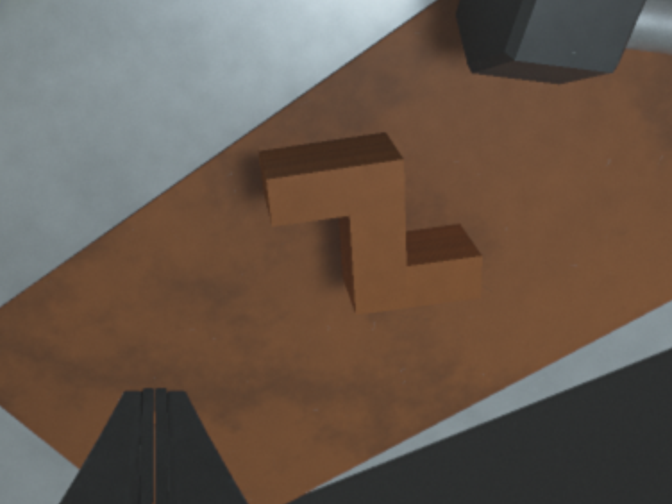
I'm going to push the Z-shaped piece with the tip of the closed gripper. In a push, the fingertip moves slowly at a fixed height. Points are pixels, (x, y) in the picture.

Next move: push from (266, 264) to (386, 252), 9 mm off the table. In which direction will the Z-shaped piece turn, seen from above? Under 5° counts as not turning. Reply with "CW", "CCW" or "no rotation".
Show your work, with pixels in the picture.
In the picture, it goes mostly right.
The center of mass is at (370, 225). Projected to the push's height, it's at (368, 220).
The push's line passes below the center of mass.
Pushing right, below the center of mass, turns it counterclockwise.
Answer: CCW
